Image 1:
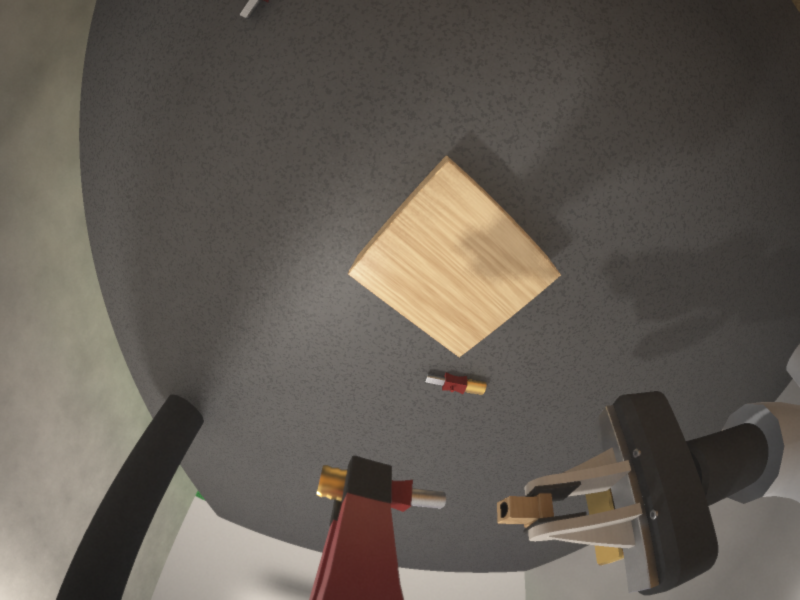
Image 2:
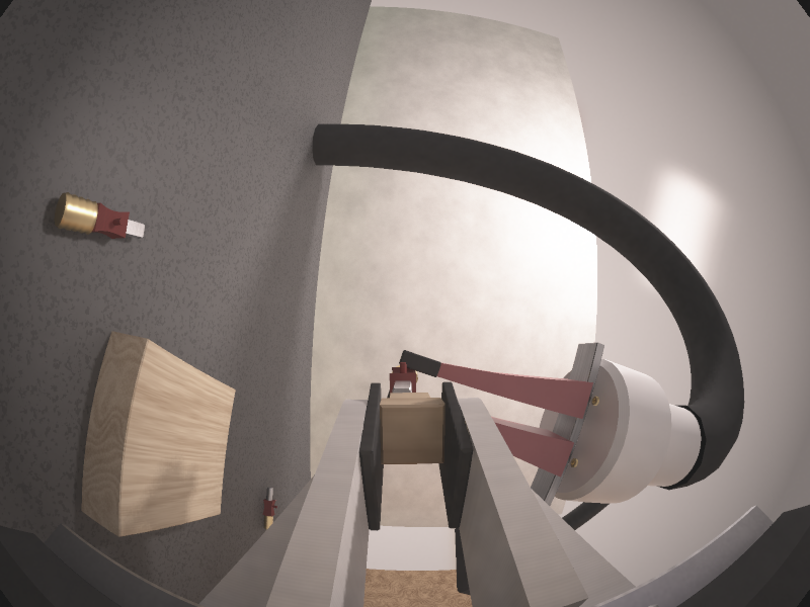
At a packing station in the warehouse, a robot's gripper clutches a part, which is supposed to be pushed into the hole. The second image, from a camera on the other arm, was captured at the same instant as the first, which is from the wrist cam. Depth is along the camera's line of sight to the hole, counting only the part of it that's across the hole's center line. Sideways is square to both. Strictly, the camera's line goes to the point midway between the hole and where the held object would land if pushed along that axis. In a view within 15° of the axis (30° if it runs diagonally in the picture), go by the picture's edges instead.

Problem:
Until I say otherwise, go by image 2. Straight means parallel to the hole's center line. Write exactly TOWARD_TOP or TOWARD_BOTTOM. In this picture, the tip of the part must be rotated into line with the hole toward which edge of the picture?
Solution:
TOWARD_TOP
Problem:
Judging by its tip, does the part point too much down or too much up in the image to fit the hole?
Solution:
down
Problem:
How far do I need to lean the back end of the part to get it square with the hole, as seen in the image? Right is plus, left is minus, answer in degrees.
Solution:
-2°
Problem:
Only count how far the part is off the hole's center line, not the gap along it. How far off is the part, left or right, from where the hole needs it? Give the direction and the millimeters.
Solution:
2 mm left
